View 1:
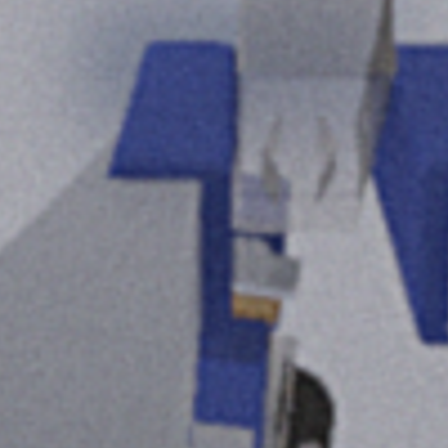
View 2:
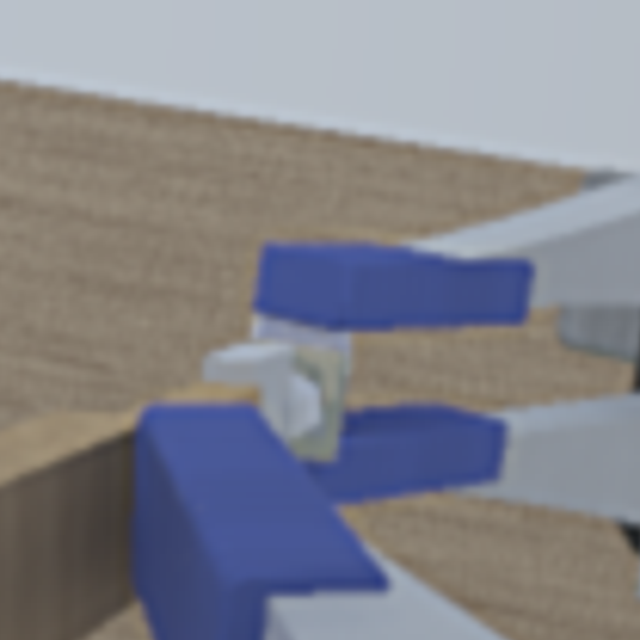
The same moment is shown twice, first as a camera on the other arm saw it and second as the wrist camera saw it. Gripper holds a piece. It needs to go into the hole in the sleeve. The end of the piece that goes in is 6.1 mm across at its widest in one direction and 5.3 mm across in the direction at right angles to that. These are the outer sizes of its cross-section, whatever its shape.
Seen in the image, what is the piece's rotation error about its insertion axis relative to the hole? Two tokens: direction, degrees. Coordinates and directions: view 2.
anticlockwise 7
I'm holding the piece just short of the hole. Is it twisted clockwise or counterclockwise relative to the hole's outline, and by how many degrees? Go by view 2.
Counterclockwise, 7 degrees.
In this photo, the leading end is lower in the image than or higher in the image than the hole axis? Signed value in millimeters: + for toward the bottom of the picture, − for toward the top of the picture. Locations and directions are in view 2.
-4.3
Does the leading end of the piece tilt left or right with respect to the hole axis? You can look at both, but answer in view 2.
right
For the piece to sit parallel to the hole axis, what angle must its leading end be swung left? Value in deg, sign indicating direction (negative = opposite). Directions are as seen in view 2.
12
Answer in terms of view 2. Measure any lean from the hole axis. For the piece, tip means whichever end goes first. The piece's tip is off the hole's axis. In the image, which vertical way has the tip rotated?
Down
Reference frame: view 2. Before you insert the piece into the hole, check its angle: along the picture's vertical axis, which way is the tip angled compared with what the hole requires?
Down
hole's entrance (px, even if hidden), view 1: [296, 180]
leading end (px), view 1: [248, 261]
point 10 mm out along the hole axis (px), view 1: [292, 211]
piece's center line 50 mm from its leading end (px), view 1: [242, 287]
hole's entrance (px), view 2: [292, 400]
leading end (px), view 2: [293, 403]
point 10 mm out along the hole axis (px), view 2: [290, 415]
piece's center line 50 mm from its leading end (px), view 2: [140, 484]
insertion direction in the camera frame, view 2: [0.19, 0.02, 0.98]
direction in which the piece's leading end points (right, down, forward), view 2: [0.39, 0.05, 0.92]
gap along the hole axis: 29.2 mm
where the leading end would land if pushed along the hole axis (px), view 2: [297, 359]
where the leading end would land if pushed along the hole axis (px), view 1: [252, 179]
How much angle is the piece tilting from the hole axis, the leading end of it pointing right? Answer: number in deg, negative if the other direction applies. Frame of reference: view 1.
1
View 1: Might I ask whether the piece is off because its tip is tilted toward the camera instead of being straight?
Yes
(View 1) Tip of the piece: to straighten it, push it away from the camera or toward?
Away
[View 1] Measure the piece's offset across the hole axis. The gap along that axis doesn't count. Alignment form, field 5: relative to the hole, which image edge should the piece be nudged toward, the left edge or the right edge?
Right edge
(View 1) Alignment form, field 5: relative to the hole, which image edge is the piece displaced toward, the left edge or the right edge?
Left edge
